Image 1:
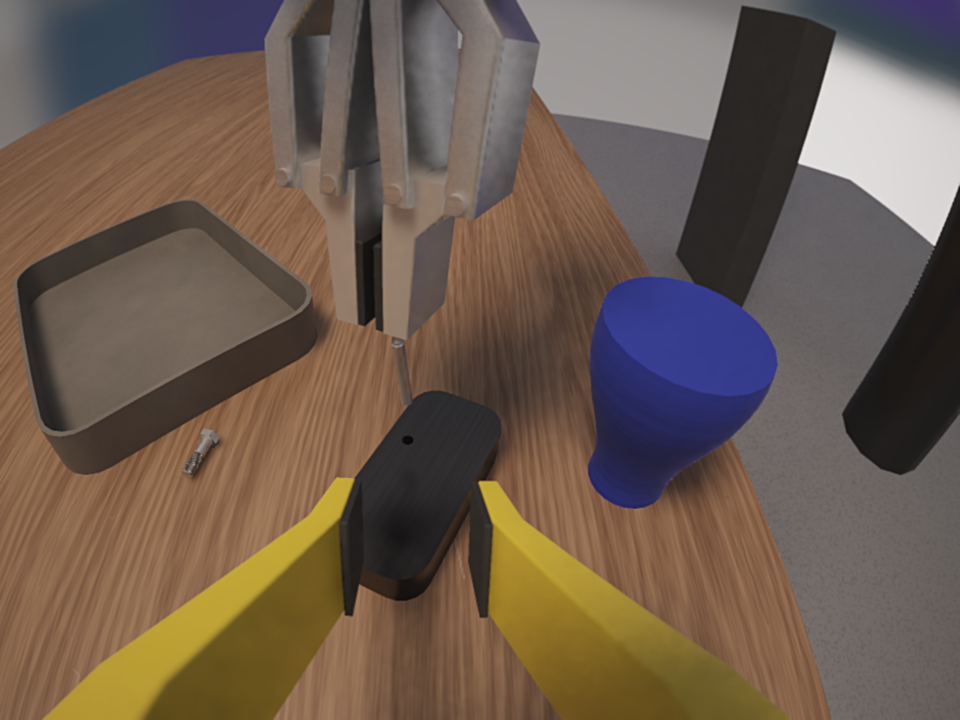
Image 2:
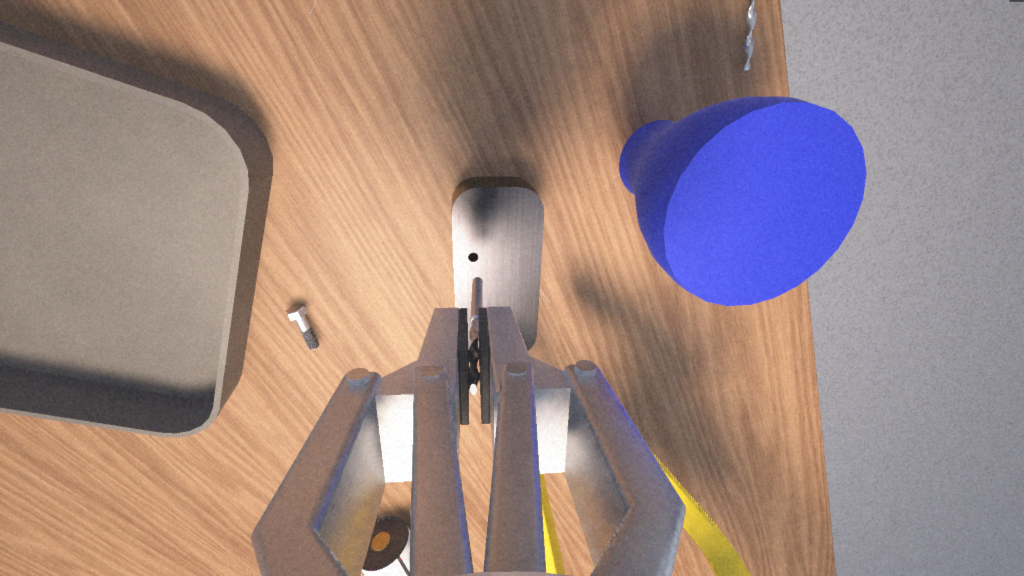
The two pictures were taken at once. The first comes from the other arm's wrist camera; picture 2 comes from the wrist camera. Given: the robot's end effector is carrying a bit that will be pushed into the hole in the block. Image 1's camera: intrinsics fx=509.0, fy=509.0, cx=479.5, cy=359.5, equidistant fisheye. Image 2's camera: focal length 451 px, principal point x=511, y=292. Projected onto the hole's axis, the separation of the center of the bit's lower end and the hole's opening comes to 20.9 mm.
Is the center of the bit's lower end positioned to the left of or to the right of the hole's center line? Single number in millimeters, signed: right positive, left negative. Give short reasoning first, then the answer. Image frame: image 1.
Leading end at x=407, y=402, hole at x=407, y=440
Gap along the axis ≈ 20.9 mm
Pushed straight in, it lands at x=408, y=442
Its miss has a component of 0.2 px right
Scale that way ≈ 2.74 px/mm
Offset = 0.2 / 2.74 = 0.1 mm
So: 0.1
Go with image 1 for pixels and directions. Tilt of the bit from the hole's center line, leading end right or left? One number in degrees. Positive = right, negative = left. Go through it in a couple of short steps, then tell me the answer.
Leading end at x=407, y=402
20 mm back along its center line: x=400, y=357
If it were straight, that would be at x=406, y=357
The difference has a component of 6.4 px left
At about 3.24 px/mm, that's 6.4 / 3.24 = 2.0 mm
Its tail end leans asin(2.0 / 20) = 6° that way, so its leading end points right
So: 6
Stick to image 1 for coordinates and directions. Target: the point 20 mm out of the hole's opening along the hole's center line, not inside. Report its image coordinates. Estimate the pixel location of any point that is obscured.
x=406, y=402
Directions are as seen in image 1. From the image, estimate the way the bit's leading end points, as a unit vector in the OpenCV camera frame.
[0.01, 0.74, 0.67]
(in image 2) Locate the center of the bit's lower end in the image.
x=477, y=280
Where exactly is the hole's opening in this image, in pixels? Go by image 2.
x=473, y=257
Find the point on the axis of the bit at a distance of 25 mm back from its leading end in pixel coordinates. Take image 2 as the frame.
x=476, y=318
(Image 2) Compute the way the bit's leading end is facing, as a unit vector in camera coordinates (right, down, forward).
[-0.05, -0.51, 0.86]
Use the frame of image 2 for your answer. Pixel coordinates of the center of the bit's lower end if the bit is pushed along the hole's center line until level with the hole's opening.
x=474, y=258
